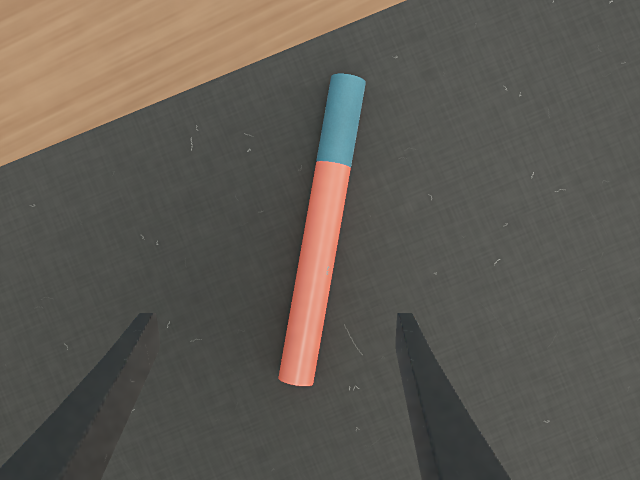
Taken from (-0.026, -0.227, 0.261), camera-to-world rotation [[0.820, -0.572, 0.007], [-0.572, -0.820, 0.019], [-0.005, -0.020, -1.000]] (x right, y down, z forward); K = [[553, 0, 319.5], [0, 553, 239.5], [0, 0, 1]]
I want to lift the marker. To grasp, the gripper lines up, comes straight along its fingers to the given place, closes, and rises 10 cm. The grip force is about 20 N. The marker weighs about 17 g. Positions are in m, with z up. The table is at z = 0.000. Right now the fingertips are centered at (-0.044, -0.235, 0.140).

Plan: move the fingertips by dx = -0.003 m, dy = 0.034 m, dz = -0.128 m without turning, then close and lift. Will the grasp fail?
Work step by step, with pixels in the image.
Open fingertips: (194, 231) and (309, 231)
Their height above the table: 0.012 m
Way in: a finger hits the marker at (314, 244).
Answer: Yes
